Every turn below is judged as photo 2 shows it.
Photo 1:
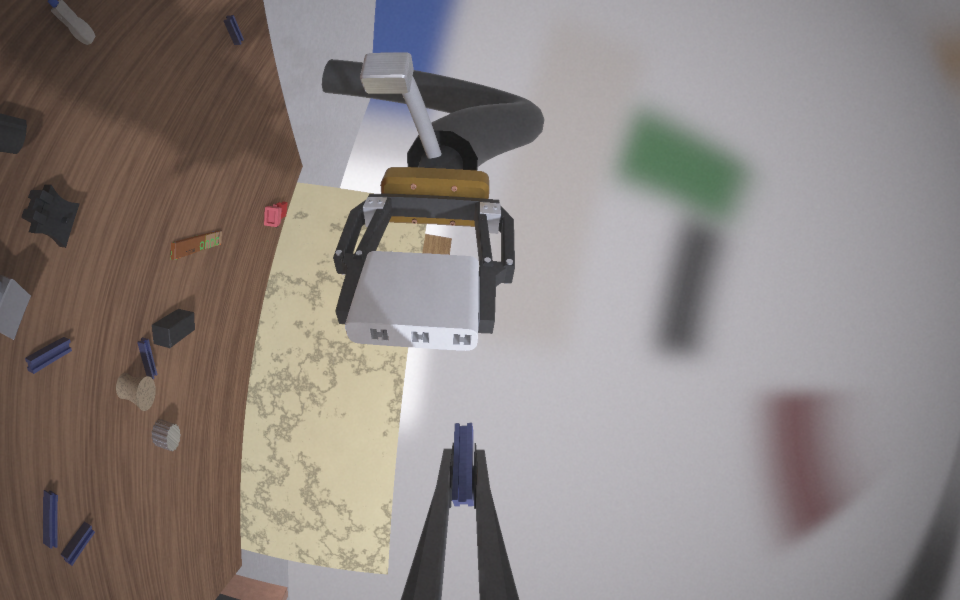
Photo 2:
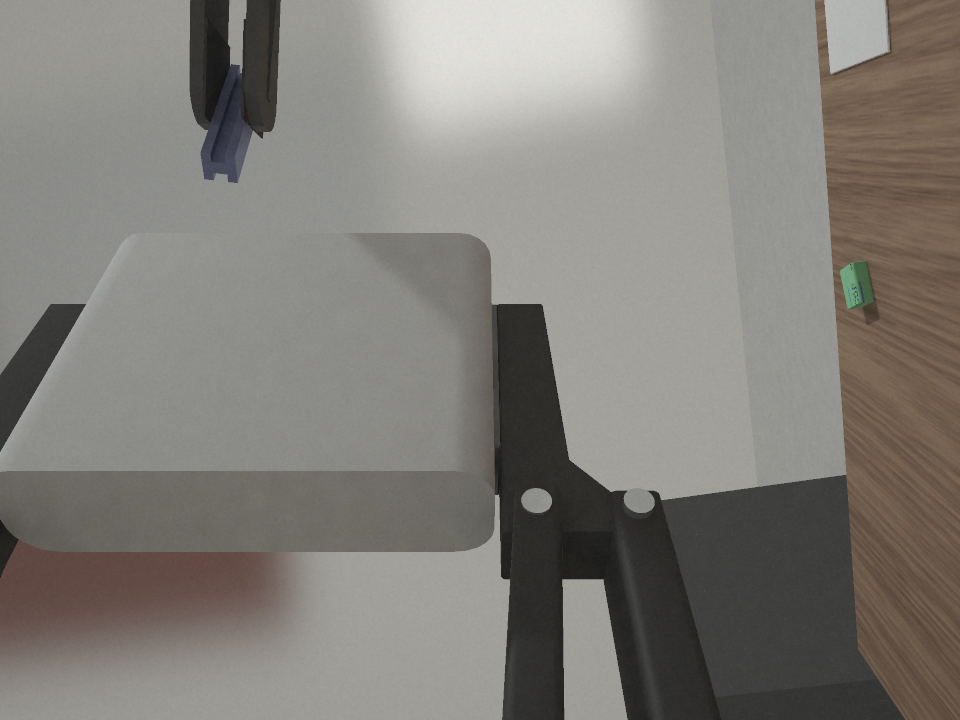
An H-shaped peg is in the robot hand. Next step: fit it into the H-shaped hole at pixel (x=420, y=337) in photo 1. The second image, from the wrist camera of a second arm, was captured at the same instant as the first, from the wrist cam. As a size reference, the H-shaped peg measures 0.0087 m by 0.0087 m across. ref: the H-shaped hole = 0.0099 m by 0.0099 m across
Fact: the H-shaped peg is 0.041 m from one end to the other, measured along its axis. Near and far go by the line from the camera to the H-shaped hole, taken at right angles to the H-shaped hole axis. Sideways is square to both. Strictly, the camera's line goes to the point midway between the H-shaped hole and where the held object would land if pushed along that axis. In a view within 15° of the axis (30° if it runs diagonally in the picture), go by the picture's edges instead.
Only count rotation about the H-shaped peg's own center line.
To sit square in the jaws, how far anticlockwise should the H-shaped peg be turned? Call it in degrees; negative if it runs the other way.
7

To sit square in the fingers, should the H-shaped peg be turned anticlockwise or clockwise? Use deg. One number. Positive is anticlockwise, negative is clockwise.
7
